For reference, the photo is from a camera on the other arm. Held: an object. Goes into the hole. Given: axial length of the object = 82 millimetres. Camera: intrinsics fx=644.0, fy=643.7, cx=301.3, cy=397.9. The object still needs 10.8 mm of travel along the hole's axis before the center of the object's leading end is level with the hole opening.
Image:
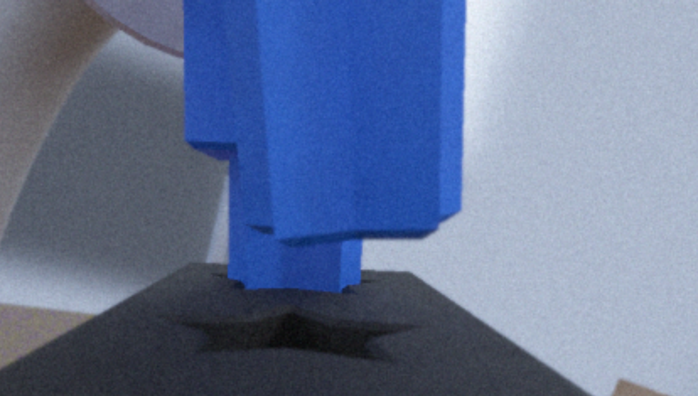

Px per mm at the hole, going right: 8.9
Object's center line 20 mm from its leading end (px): (345, 18)
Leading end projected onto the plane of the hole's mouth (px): (347, 331)

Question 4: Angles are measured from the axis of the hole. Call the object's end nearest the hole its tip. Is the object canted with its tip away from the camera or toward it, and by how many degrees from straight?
Tip away from the camera, 5°

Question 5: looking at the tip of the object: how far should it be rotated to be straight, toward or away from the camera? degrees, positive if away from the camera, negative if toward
-5°
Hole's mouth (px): (288, 329)
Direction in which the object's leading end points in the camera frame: [0.07, 0.93, 0.37]

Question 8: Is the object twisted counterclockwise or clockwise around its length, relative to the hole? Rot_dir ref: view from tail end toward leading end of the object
Clockwise

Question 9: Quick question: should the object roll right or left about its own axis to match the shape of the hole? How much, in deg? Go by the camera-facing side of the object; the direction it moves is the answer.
Right, 2 degrees

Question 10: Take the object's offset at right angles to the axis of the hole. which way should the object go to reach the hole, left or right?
left

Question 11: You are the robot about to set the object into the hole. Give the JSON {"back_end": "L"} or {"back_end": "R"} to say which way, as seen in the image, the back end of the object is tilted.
{"back_end": "L"}

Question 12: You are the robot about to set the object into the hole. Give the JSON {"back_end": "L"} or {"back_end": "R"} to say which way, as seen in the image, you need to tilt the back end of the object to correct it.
{"back_end": "R"}

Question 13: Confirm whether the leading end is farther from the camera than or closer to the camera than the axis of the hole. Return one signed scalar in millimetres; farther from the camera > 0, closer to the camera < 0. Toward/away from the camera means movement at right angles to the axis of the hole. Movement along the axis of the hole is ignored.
0.3
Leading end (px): (353, 232)
